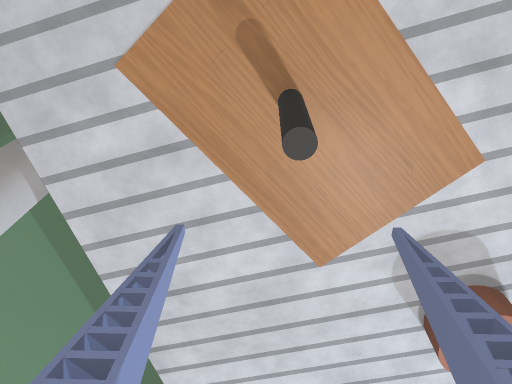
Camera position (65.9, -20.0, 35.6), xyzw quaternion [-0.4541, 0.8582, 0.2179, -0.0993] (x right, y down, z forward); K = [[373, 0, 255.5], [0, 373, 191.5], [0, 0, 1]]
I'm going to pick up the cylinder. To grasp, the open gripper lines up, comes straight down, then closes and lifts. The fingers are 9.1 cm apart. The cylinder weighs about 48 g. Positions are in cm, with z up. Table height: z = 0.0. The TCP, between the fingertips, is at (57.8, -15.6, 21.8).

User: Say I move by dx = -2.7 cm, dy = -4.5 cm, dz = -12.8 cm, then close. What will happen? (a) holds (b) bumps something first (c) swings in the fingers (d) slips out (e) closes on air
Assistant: b
